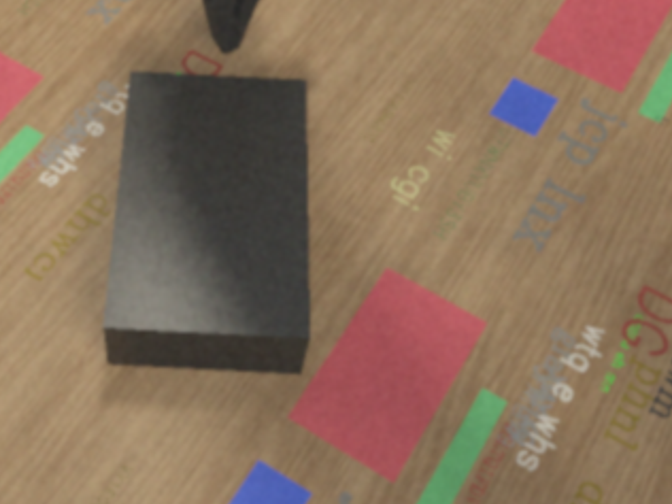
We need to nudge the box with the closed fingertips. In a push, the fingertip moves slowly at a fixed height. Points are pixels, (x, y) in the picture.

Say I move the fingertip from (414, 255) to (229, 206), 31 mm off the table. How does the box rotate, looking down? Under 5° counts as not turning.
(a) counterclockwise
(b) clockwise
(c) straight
c
